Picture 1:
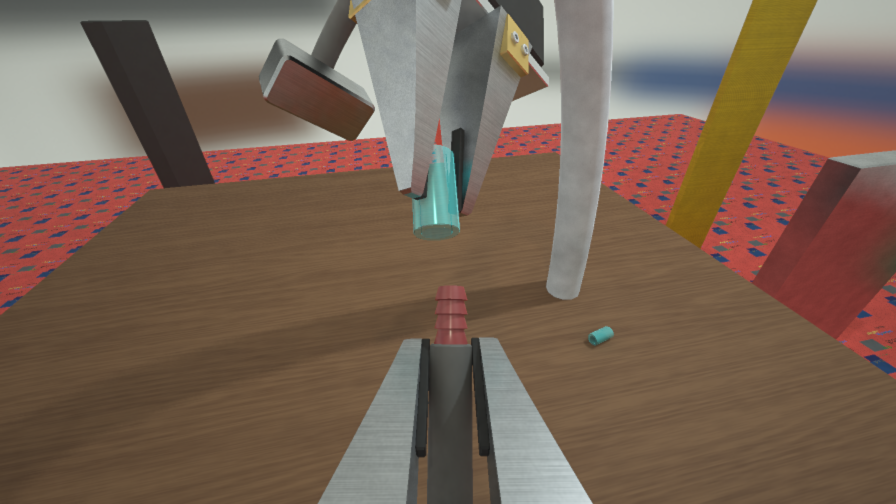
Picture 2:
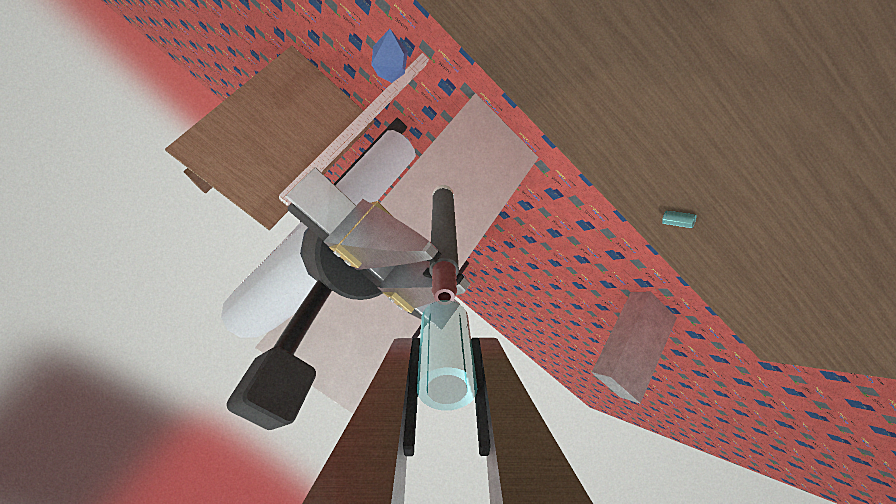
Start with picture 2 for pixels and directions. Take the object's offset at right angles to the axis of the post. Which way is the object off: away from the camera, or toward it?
toward

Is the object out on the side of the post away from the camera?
No

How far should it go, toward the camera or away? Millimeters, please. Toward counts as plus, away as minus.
-7 mm

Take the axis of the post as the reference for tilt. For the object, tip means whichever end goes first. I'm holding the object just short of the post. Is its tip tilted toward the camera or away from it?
Away from the camera.

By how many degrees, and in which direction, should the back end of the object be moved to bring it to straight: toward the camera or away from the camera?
6.3°, away from the camera
